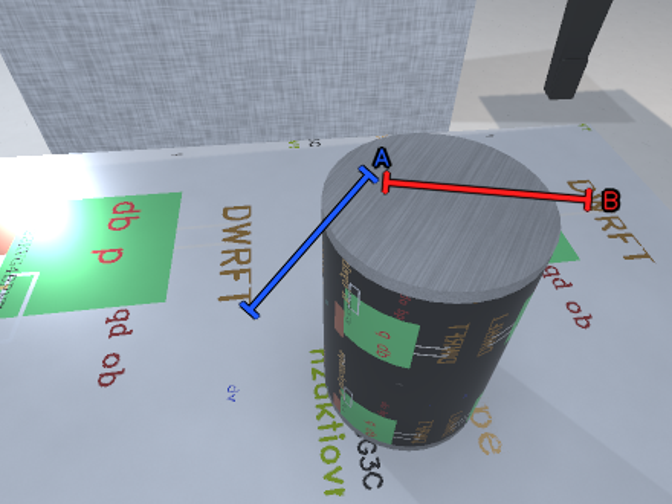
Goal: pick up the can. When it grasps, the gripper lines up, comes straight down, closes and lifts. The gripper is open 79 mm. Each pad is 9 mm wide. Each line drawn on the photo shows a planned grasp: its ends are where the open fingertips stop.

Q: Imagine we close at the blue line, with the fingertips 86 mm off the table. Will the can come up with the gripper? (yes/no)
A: no
